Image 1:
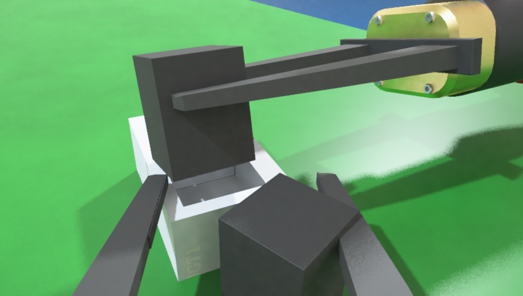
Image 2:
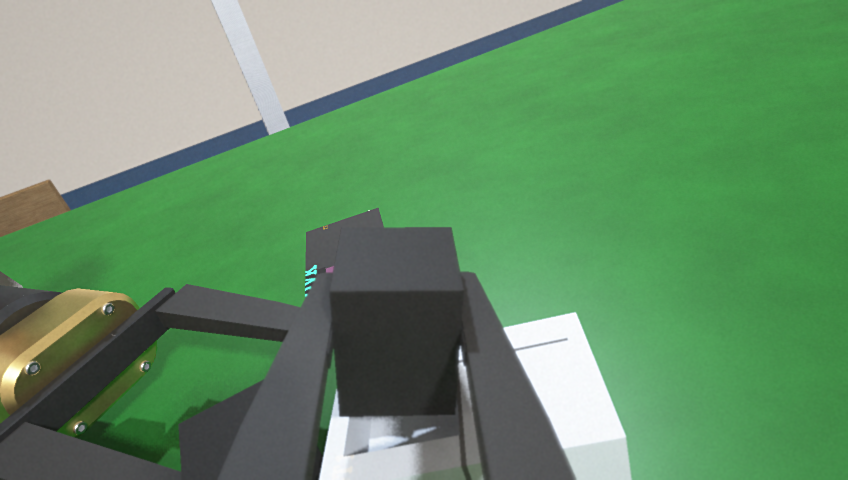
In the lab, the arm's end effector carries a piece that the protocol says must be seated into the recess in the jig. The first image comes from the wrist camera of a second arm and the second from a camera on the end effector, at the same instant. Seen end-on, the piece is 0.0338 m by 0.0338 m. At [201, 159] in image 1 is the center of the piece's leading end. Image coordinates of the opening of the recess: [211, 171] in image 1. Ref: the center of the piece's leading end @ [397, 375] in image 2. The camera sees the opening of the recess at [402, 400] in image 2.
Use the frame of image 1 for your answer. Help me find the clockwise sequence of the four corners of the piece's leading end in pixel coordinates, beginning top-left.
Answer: [152, 159], [223, 142], [255, 160], [173, 182]
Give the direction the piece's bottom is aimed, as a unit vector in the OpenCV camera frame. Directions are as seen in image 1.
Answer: [0.10, 0.95, 0.30]
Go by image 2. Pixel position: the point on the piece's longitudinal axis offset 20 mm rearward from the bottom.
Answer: [397, 325]
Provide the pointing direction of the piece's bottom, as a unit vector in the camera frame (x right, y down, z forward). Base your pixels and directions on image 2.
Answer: [-0.02, 0.87, 0.49]
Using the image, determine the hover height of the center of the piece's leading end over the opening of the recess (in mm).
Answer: 7
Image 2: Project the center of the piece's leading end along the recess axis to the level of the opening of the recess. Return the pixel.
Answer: [403, 390]
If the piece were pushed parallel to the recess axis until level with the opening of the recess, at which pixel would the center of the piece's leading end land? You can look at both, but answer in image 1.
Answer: [202, 173]
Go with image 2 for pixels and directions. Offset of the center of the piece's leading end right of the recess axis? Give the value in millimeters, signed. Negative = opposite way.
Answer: 1
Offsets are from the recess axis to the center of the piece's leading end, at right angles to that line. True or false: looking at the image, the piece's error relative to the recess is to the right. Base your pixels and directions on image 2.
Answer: True
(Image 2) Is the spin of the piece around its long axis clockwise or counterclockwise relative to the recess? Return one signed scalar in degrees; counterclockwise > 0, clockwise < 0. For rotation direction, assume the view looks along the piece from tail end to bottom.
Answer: 3
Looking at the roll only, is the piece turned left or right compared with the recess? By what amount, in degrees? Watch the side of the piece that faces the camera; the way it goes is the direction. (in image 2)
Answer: 3 degrees right
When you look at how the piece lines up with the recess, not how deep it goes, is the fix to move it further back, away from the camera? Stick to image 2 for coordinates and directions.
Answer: No
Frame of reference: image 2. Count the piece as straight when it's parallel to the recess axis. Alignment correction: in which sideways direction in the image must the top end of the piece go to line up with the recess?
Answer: Left
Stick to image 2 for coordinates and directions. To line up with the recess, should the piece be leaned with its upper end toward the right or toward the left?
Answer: Its upper end should be leaned toward the left.
